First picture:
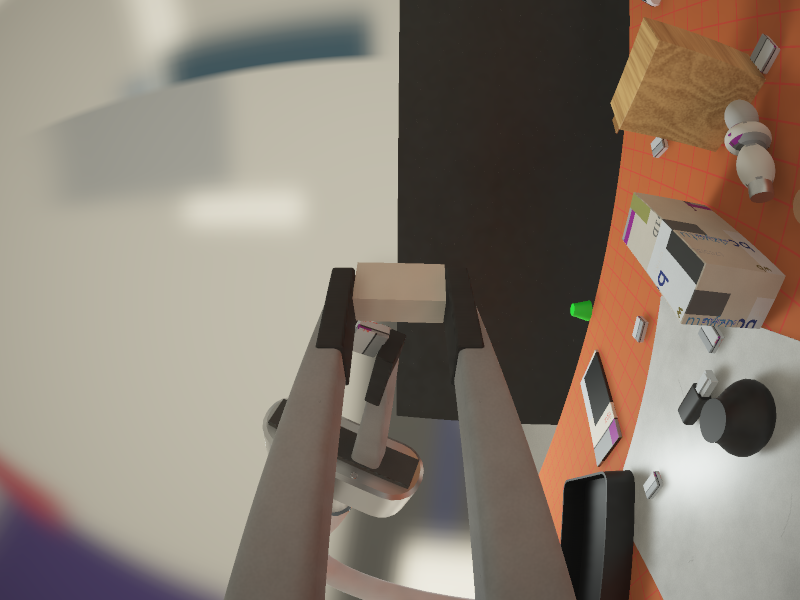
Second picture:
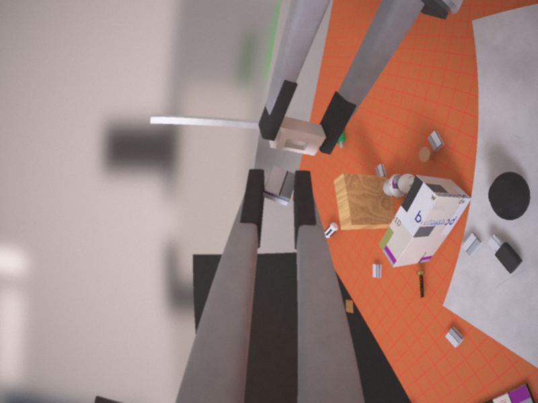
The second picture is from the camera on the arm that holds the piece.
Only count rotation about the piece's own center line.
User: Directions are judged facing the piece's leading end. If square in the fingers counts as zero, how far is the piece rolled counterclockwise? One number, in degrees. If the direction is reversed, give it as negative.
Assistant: +15
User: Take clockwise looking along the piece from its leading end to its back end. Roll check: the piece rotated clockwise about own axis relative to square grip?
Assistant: No
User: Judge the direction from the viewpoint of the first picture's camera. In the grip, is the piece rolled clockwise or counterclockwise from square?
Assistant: Counterclockwise
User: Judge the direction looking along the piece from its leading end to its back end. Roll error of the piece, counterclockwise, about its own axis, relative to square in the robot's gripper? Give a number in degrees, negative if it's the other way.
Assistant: +15
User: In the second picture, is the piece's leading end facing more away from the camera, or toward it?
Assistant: Away
